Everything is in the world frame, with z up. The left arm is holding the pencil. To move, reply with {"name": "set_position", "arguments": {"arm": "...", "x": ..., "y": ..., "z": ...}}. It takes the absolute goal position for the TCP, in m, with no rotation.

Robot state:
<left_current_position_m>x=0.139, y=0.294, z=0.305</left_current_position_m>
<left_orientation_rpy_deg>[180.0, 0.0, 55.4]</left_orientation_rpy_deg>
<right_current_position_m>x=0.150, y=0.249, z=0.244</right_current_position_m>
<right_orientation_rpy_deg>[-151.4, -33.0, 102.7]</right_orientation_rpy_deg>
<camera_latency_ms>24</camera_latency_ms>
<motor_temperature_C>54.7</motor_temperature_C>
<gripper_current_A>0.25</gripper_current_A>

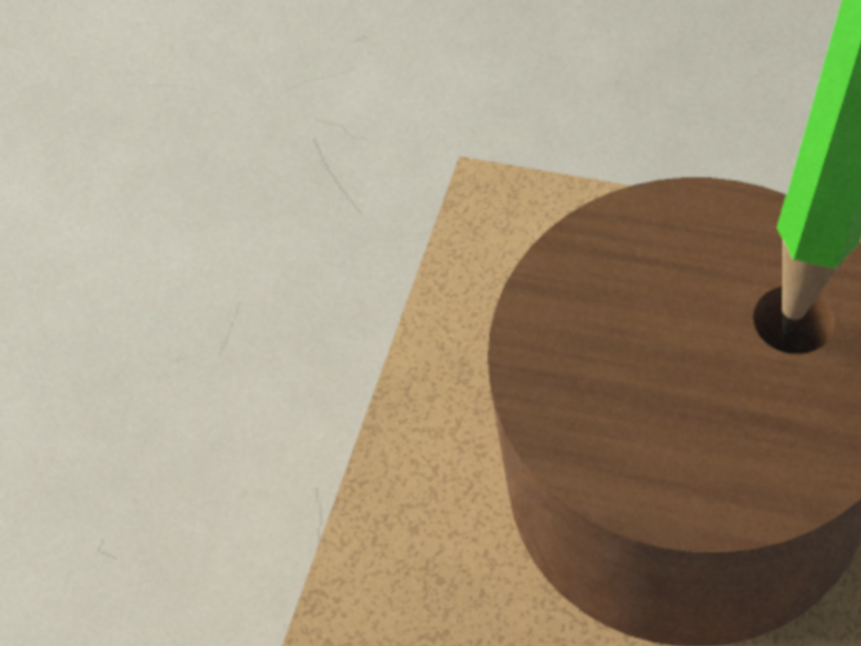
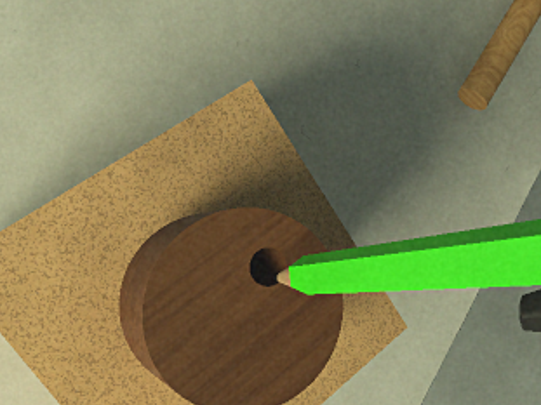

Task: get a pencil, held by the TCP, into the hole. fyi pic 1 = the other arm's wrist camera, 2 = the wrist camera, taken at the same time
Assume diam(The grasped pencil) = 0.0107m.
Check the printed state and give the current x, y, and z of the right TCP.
x=0.150, y=0.249, z=0.244
